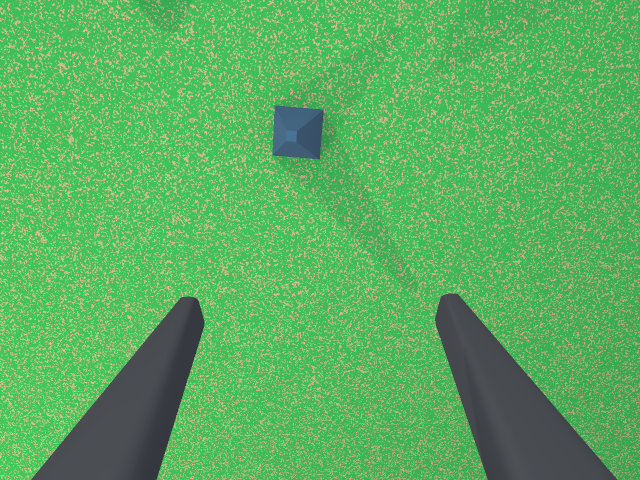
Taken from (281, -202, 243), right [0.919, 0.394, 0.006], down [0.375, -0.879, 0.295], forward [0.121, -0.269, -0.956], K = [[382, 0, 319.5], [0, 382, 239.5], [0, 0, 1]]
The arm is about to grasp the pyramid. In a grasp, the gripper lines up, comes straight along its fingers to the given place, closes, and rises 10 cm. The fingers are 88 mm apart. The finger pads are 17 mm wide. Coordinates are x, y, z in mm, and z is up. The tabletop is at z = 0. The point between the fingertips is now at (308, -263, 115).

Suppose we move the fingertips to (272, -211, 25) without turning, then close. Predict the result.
It's held firmly, and lifts cleanly.

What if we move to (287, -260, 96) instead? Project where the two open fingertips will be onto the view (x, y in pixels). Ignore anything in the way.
(168, 264) and (382, 262)

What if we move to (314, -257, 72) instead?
(243, 261) and (427, 259)

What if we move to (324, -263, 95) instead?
(250, 301) and (456, 298)

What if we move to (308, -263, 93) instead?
(216, 286) and (422, 284)

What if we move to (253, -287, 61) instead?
(114, 261) and (287, 259)

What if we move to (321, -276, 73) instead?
(243, 301) and (422, 298)

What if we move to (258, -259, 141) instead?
(15, 281) and (318, 277)

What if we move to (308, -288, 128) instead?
(169, 385) and (414, 382)
